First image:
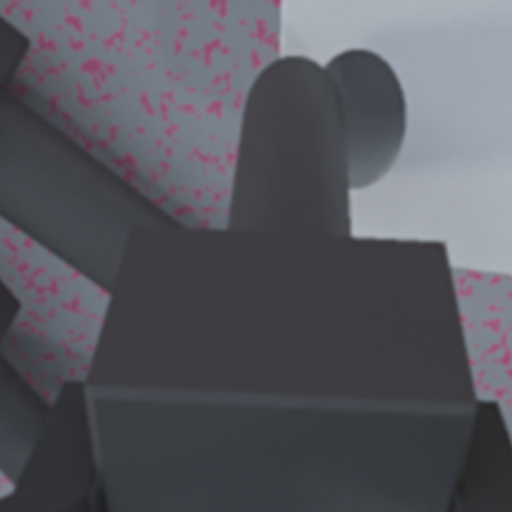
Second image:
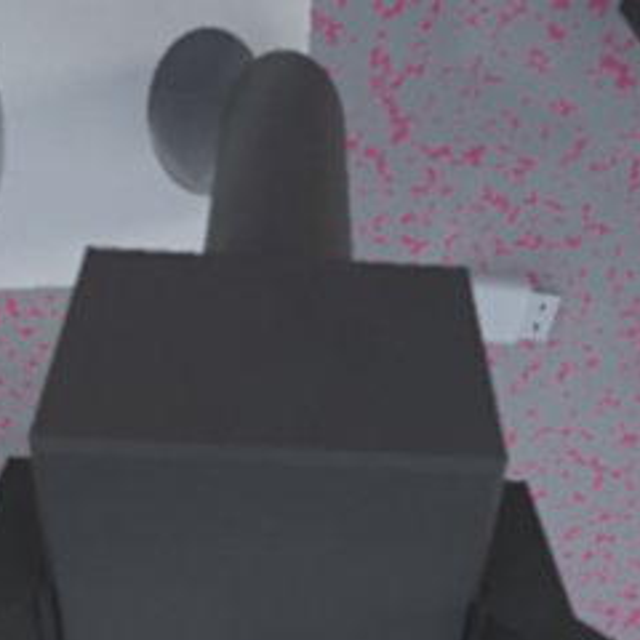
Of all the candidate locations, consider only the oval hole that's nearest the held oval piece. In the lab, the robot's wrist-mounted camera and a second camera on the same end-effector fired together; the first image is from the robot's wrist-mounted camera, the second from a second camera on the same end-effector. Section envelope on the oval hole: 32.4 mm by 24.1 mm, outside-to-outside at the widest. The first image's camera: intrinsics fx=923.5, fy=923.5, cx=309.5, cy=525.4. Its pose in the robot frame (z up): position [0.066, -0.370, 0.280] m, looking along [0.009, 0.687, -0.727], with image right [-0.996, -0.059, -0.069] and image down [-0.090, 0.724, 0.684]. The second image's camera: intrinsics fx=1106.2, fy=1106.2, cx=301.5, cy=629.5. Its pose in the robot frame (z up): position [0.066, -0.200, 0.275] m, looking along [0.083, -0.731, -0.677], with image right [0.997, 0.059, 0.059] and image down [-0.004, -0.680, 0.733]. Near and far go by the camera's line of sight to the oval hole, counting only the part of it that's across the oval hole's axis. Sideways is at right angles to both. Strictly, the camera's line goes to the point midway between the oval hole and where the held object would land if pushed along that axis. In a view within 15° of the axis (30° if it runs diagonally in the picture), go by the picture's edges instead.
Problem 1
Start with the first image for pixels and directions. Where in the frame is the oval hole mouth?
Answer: (355, 122)

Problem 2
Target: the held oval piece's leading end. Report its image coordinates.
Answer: (293, 129)

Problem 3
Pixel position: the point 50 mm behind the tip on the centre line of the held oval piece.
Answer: (289, 235)

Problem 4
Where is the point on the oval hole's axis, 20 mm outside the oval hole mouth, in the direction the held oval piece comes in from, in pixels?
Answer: (342, 154)

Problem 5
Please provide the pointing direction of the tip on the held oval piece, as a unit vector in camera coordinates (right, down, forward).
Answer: [0.00, -0.71, 0.70]

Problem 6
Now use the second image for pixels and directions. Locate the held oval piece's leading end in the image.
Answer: (283, 139)

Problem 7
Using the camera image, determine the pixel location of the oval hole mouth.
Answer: (209, 116)

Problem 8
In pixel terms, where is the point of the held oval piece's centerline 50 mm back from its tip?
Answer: (277, 265)

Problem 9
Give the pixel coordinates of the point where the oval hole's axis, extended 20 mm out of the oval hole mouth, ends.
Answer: (222, 162)

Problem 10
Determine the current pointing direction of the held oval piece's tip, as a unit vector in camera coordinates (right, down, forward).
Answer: [0.00, -0.71, 0.70]

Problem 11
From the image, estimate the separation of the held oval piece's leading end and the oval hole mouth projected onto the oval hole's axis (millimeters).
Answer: 10.2 mm

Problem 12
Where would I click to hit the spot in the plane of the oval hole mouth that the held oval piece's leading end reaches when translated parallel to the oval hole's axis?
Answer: (274, 116)

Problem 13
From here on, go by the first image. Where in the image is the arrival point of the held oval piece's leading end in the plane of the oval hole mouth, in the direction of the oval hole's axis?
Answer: (302, 114)

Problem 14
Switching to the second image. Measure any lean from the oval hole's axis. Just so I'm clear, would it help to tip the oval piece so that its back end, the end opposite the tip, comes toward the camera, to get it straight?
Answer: No

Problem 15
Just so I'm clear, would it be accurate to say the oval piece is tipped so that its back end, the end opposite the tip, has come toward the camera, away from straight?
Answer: Yes

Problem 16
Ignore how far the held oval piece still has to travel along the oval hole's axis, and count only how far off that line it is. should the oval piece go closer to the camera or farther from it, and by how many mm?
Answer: closer to the camera, 4.6 mm

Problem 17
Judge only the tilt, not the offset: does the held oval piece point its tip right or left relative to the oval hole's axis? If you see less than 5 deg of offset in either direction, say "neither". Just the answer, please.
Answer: right

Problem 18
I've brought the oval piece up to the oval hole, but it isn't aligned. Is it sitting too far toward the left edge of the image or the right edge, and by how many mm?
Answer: The right edge, 12.0 mm

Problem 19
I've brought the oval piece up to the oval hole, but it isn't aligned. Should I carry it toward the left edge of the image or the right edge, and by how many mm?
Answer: The left edge, 12.0 mm
